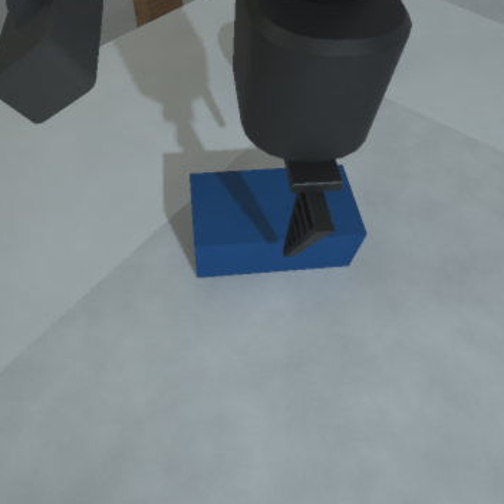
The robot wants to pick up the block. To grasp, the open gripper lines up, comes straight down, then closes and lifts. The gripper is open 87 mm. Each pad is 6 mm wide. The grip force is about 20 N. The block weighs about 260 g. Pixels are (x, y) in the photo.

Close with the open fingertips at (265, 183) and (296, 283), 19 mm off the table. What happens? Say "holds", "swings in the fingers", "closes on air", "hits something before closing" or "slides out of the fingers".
holds
